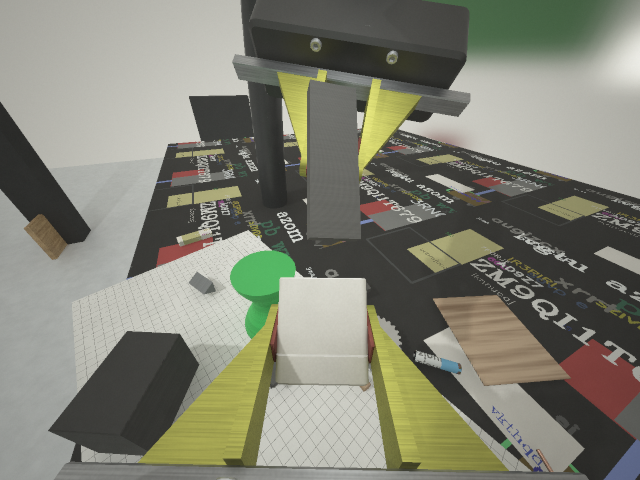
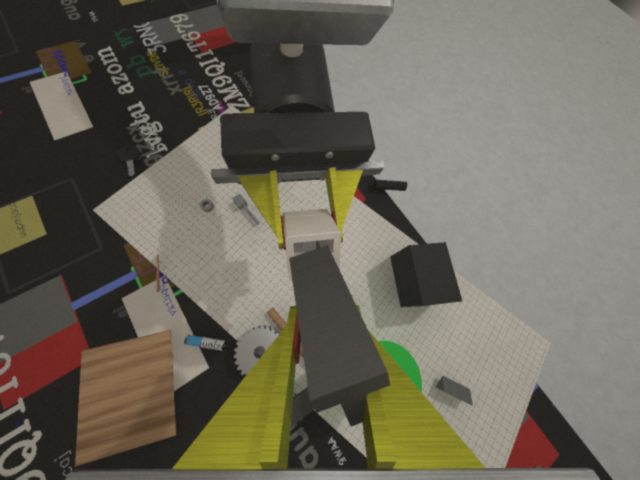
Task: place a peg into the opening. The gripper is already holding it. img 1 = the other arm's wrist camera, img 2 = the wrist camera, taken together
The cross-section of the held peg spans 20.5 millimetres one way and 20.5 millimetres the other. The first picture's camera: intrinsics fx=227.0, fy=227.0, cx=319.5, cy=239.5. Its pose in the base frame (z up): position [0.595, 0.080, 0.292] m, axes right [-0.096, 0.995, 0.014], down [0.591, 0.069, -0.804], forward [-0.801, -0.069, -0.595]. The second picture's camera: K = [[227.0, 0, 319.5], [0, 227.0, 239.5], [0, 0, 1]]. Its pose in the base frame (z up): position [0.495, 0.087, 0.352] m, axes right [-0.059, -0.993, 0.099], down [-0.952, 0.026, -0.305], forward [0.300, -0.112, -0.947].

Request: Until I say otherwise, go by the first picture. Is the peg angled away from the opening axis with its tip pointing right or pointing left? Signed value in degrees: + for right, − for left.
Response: 1
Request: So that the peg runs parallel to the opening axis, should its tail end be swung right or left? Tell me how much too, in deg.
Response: Right, 1°
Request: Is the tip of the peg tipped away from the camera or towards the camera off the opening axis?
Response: Away
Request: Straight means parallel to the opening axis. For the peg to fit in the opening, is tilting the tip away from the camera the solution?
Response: No
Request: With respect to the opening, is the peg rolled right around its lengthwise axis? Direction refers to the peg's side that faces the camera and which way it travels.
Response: Yes
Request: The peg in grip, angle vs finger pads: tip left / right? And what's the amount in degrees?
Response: Right, 12°
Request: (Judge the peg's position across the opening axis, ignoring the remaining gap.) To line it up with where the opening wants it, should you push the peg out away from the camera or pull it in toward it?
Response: Push out
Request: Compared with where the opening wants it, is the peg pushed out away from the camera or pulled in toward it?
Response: Pulled in
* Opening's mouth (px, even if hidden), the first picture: (322, 278)
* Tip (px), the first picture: (328, 242)
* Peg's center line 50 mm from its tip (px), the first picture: (327, 134)
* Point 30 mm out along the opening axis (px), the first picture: (323, 212)
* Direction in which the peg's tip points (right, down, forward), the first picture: [0.01, 0.99, -0.15]
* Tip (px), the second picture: (313, 267)
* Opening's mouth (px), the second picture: (314, 257)
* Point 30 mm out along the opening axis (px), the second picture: (324, 292)
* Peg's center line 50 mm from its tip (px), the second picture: (339, 351)
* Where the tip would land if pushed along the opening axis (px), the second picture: (309, 251)
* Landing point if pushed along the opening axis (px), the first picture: (328, 278)
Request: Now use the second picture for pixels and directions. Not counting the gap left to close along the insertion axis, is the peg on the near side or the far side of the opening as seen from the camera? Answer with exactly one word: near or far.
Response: near
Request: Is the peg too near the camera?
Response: Yes
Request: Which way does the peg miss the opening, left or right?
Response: left
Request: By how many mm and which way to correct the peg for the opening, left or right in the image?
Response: 1.6 mm right
